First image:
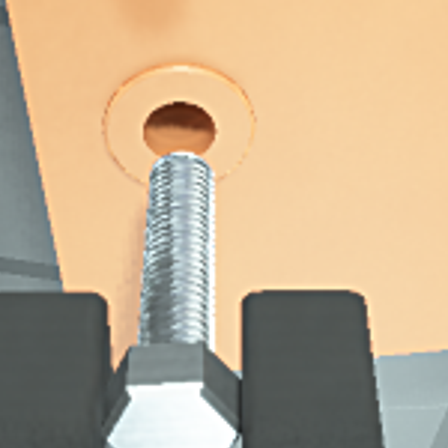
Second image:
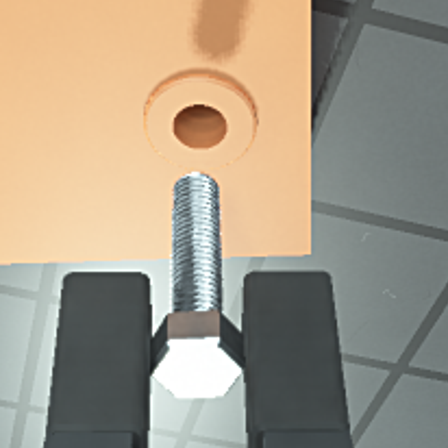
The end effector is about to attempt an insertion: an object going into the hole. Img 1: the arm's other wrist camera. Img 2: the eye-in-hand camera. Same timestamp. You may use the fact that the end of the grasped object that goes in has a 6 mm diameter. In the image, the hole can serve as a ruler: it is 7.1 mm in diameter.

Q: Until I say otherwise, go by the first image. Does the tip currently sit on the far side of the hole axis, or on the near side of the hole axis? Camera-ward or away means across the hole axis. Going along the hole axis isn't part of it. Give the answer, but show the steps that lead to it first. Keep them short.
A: The first image: tip at [181, 176], hole at [179, 131]
The second image: tip at [196, 189], hole at [199, 127]
Let g be the gap along the axis, d the offset away from the first image's camera, and s the offset to the right in the first image
s ≈ 0.1 mm
In the first image it looks 3.9 mm out along the axis: 0.59 g + 0.81 d = 3.9
In the second image it looks 7.5 mm out along the axis: 0.61 g - 0.79 d + 0.05 s = 7.5
Solving: g = 9.5 mm, d = -2.1 mm
=> near side
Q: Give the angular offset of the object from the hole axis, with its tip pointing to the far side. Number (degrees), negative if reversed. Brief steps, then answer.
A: If it were straight, the object would be seen about 38° from end-on
It's seen about 39° from end-on
Its back end leans 39 - 38 = 1° to the far side, so its tip points to the near side
=> -1
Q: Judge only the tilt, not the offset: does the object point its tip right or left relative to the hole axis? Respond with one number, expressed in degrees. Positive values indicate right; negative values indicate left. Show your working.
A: Tip at [181, 176]
20 mm back along its center line: [175, 339]
If it were straight, that would be at [188, 336]
The difference has a component of 13.0 px left
At about 12.92 px/mm, that's 13.0 / 12.92 = 1.0 mm
Its back end leans asin(1.0 / 20) = 3° that way, so its tip points right
=> 3
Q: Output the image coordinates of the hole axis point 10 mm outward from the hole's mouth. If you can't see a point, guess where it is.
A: [182, 197]
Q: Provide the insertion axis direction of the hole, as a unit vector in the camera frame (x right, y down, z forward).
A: [-0.02, -0.49, 0.87]
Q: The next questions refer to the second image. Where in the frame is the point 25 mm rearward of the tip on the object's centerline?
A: [197, 340]
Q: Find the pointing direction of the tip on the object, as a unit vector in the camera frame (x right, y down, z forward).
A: [0.00, -0.77, 0.64]
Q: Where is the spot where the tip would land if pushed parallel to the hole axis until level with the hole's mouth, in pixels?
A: [199, 140]
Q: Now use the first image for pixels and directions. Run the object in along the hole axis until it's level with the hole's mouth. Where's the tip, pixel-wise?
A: [179, 113]
